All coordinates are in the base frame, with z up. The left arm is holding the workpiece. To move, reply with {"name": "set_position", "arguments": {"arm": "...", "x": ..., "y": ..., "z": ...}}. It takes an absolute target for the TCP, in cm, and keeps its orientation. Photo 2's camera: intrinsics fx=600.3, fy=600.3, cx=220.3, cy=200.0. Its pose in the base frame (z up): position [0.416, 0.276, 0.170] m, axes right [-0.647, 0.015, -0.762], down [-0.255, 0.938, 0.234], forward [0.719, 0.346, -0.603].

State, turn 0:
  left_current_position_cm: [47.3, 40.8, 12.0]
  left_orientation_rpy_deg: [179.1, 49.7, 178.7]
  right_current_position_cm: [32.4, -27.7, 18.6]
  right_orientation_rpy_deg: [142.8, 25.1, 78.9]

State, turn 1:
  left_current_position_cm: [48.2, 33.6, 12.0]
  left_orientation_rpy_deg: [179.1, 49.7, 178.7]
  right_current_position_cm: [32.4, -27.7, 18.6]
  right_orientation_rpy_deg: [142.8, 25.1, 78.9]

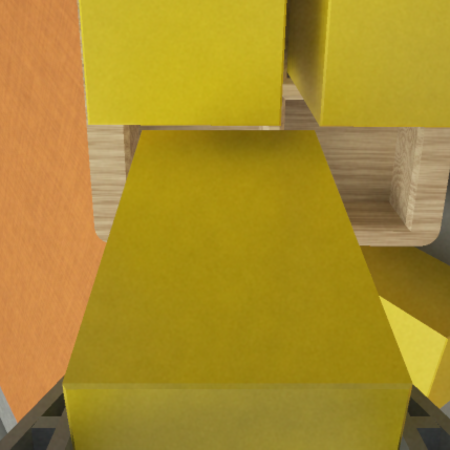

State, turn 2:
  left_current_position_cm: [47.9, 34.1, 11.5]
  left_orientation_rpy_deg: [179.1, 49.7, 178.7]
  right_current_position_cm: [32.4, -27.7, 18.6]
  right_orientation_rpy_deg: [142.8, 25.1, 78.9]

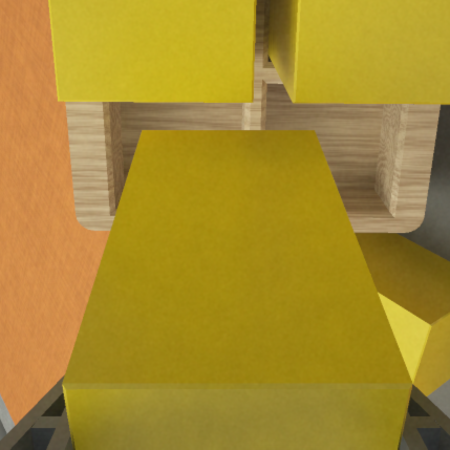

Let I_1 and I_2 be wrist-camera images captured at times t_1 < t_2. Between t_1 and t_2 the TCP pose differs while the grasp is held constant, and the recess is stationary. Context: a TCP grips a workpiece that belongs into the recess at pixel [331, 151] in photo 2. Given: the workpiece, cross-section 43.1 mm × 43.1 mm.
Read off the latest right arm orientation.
[142.8, 25.1, 78.9]
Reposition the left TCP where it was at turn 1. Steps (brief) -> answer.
Now at [47.9, 34.1, 11.5]
Move by [0.3, -0.5, 0.5]
x: 47.9 + 0.3 = 48.2
y: 34.1 - 0.5 = 33.6
z: 11.5 + 0.5 = 12.0
Answer: {"name": "set_position", "arguments": {"arm": "left", "x": 48.2, "y": 33.6, "z": 12.0}}
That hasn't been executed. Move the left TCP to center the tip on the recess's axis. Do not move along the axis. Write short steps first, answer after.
Now at [47.9, 34.1, 11.5]
Move by [-2.3, -0.1, -2.7]
x: 47.9 - 2.3 = 45.6
y: 34.1 - 0.1 = 34.0
z: 11.5 - 2.7 = 8.8
Answer: {"name": "set_position", "arguments": {"arm": "left", "x": 45.6, "y": 34.0, "z": 8.8}}
